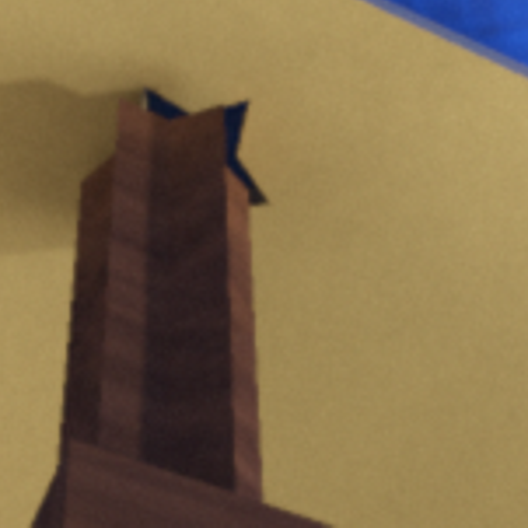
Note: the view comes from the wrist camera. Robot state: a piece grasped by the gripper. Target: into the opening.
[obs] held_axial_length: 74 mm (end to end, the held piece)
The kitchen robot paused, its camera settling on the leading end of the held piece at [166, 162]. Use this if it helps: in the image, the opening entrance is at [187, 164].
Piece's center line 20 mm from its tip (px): [164, 301]
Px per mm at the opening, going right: 11.3
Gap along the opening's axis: 2.4 mm
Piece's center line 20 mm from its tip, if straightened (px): [152, 232]
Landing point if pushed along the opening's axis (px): [168, 155]
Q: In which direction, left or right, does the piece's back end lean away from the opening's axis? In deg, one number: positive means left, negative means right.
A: -5
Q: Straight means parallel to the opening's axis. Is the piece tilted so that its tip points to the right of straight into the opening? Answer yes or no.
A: no
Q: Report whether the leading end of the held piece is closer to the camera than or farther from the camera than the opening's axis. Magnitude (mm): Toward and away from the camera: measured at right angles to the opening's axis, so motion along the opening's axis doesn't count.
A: 0.5 mm closer
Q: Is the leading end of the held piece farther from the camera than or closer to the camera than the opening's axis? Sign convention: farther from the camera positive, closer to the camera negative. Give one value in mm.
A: -0.5
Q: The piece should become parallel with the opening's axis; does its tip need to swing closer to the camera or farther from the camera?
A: Farther
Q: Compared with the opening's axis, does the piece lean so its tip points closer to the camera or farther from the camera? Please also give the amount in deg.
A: 16 degrees closer
